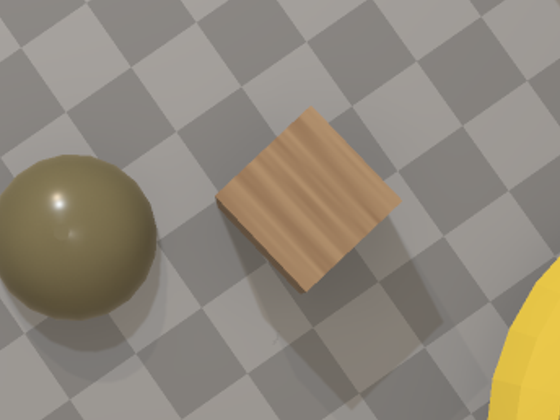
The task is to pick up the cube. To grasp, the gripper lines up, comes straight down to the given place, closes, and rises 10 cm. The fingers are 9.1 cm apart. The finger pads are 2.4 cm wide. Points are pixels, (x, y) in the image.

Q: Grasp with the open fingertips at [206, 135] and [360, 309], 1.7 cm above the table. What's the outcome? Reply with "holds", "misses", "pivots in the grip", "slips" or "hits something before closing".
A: holds
